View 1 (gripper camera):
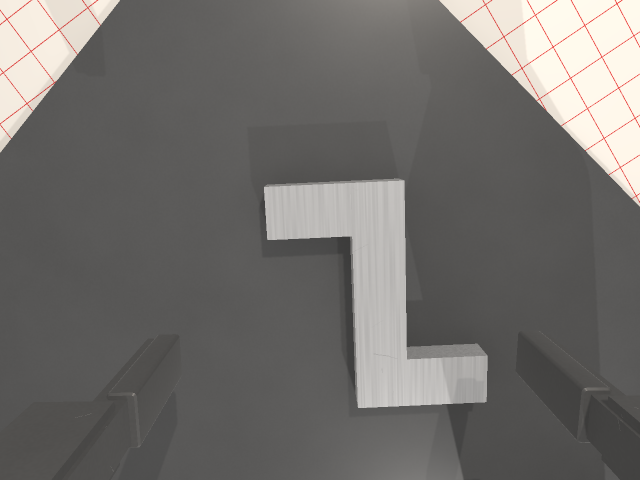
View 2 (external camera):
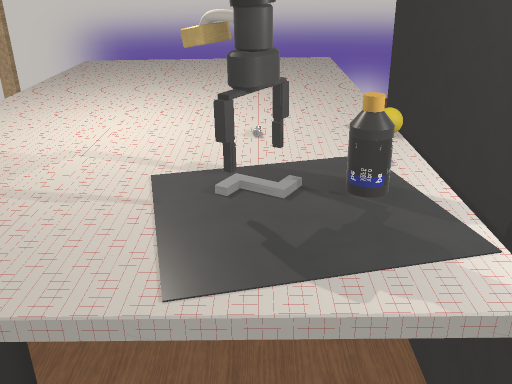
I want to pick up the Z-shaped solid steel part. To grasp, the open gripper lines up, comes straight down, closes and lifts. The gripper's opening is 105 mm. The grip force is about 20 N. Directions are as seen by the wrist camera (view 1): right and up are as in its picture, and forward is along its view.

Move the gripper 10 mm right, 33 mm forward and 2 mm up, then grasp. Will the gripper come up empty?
Yes

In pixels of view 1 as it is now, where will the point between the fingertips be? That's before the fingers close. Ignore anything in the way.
(369, 328)

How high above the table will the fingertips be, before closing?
19 mm
